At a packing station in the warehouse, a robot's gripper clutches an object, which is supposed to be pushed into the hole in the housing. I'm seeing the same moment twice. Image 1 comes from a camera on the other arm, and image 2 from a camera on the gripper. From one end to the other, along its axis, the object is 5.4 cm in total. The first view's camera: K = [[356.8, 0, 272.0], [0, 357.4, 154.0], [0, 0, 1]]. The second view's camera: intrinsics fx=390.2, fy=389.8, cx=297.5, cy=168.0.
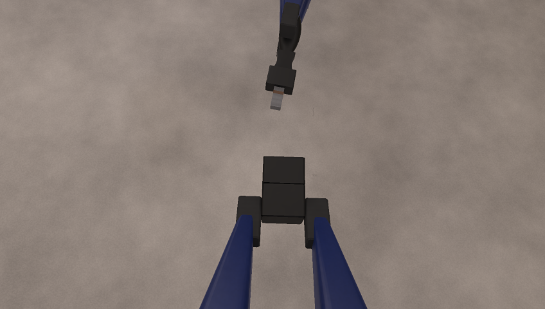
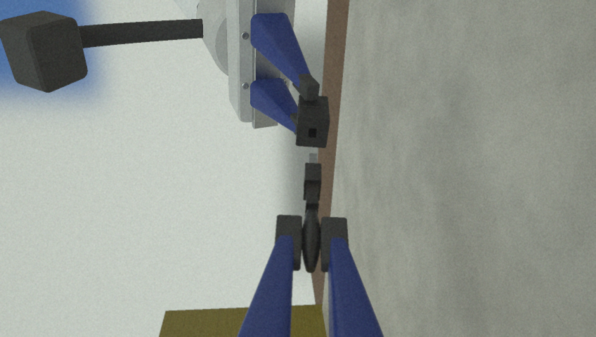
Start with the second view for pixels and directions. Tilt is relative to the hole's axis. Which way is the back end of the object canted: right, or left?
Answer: It's canted left.

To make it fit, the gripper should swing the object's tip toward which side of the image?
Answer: Left

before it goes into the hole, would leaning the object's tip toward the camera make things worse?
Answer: yes

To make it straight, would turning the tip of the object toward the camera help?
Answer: No

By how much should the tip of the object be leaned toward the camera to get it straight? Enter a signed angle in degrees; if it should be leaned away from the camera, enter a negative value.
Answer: -8°

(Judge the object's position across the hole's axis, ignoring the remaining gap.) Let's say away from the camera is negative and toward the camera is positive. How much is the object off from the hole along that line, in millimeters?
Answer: +4.0 mm

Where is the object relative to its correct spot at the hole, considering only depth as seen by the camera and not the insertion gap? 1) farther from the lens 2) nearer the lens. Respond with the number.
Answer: 2
